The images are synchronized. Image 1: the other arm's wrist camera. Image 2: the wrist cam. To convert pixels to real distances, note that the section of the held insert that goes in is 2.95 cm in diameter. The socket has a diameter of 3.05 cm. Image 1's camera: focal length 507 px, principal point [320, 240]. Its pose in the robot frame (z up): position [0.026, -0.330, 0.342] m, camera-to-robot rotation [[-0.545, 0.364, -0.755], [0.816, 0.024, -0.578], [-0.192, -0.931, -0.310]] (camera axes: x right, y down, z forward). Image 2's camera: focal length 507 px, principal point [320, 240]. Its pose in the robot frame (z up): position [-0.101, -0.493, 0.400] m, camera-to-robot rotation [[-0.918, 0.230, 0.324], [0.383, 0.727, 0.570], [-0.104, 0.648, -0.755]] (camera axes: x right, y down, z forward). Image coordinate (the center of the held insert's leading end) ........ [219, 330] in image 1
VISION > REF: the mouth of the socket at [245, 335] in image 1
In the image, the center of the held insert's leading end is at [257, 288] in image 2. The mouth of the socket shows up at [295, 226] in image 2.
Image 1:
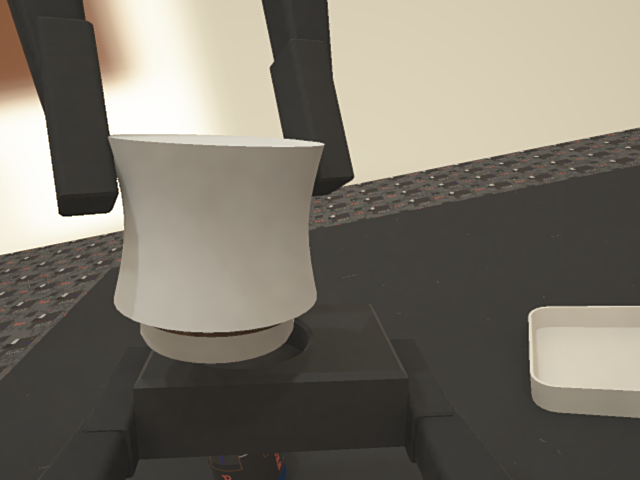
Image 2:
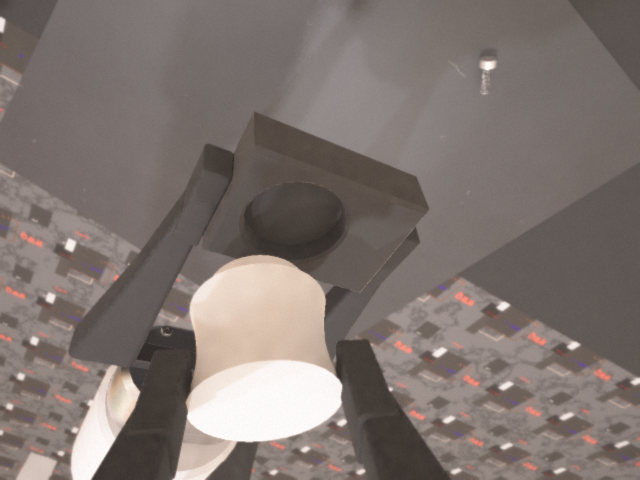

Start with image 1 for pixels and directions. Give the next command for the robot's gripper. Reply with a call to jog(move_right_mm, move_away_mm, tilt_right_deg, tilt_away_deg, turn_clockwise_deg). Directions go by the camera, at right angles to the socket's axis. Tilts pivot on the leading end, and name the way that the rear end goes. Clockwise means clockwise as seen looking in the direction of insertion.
jog(5.6, 18.3, -2, -1, 0)
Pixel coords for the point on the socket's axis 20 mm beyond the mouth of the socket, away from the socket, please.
[243, 255]
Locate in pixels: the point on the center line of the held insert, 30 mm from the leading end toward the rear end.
[219, 179]
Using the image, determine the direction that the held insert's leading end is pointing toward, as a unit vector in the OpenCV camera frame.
[-0.05, 0.97, 0.23]
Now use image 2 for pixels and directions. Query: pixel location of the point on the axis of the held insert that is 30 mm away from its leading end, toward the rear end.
[264, 378]
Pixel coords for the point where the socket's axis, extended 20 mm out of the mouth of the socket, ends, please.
[300, 277]
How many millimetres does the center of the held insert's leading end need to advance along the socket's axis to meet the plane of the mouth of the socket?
10.1 mm
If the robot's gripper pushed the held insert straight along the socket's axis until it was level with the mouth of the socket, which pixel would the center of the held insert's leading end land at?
[257, 263]
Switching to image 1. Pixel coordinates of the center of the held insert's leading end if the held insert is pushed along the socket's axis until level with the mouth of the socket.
[221, 375]
